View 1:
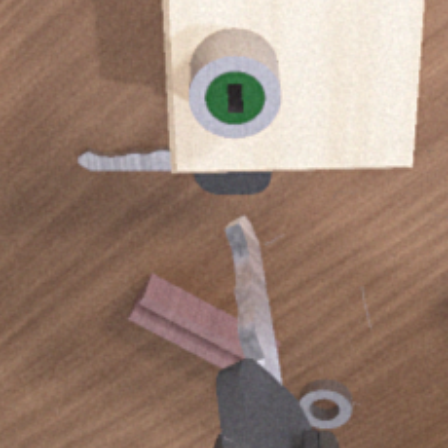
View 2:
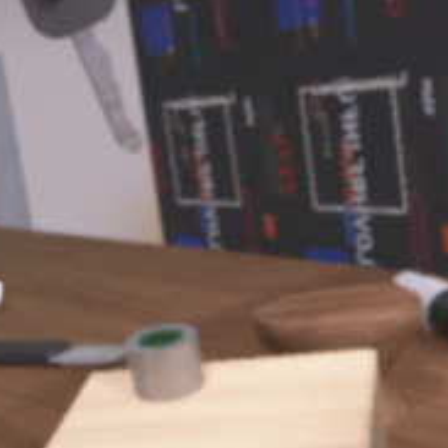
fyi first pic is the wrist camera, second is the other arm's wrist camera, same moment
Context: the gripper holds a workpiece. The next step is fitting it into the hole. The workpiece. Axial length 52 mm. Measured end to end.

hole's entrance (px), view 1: (235, 98)
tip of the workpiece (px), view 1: (239, 222)
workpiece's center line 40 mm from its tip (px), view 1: (270, 432)
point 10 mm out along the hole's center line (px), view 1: (235, 122)
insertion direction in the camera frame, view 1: [-0.05, -0.47, 0.88]
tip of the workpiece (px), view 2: (136, 151)
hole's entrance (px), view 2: (160, 338)
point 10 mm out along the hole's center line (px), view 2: (153, 302)
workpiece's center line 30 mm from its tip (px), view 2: (86, 35)
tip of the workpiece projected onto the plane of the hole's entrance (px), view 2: (172, 337)
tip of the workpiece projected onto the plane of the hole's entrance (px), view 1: (235, 83)

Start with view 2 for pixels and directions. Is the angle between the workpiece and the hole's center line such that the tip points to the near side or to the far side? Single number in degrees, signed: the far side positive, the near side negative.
1.5

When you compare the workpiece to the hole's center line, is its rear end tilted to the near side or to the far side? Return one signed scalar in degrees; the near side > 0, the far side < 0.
1.5

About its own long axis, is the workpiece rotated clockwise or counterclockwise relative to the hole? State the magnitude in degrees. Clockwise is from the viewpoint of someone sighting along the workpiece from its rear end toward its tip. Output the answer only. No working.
counterclockwise, 30.8°

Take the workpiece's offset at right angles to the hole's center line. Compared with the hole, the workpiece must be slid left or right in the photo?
Left

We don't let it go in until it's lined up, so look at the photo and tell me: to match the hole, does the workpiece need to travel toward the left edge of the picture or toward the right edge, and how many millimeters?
Toward the left edge, 3.2 mm

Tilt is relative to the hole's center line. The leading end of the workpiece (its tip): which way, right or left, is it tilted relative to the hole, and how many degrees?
Right, 12.2°

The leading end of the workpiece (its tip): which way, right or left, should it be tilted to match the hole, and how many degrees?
Left, 12.2°

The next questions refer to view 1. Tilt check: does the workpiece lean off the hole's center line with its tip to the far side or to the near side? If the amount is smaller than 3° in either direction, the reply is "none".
near side

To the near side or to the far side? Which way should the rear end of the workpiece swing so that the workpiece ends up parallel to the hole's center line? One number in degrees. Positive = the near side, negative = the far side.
11.4
